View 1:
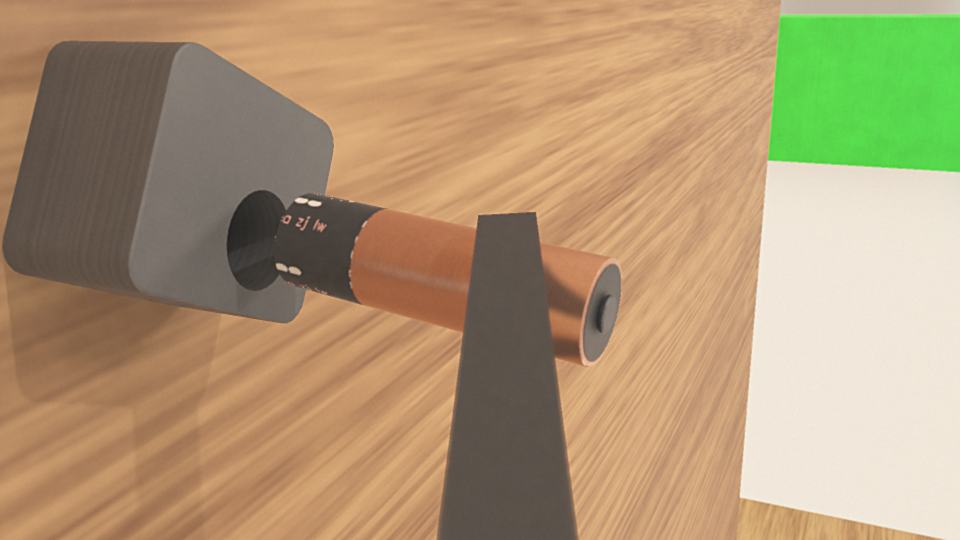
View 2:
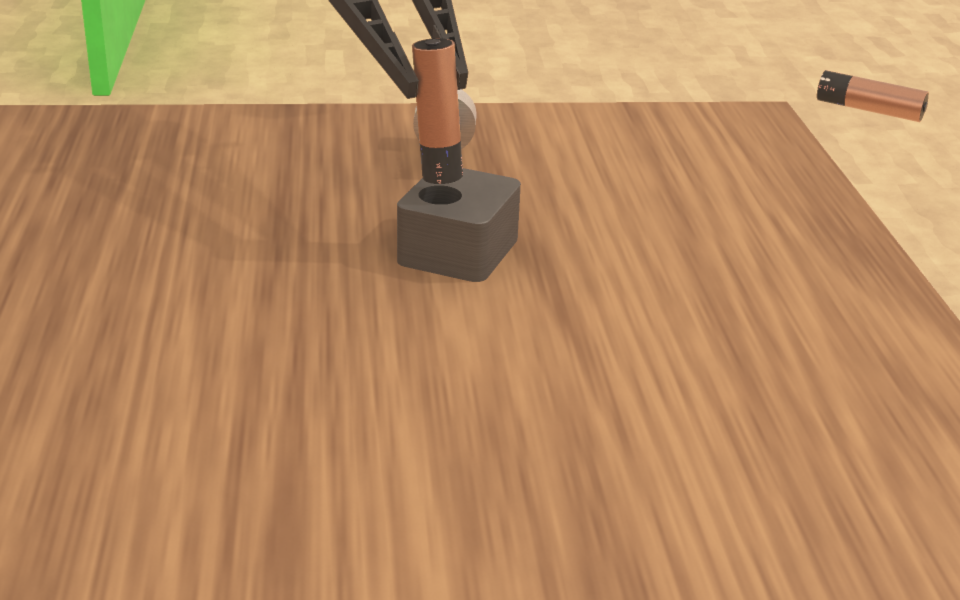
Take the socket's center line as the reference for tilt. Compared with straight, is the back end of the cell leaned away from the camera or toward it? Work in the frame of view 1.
Toward the camera
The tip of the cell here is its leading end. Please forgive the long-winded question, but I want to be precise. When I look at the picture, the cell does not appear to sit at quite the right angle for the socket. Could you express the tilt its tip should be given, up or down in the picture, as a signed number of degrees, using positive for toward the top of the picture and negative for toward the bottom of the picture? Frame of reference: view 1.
-6°
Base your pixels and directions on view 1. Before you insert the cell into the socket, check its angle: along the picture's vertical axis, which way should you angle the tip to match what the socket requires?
Down
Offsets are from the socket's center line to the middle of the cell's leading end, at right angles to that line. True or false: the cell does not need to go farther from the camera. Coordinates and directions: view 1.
True
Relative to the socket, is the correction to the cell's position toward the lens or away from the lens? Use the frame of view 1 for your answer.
Toward the lens
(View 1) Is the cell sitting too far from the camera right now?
Yes
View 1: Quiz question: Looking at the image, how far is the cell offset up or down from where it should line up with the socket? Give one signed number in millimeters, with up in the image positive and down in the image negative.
+1.4 mm
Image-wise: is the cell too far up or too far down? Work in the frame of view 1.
Too far up
